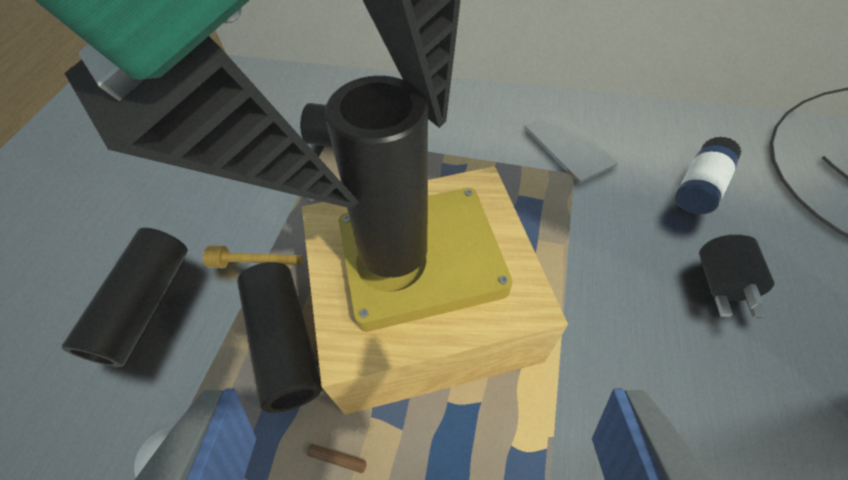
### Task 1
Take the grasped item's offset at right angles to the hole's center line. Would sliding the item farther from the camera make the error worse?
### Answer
No
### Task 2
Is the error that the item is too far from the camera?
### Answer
No
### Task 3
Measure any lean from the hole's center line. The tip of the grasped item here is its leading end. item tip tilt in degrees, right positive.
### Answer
-1.8
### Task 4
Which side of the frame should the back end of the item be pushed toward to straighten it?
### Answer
Left
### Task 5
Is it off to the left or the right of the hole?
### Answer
right
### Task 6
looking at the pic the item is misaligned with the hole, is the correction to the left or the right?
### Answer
to the left
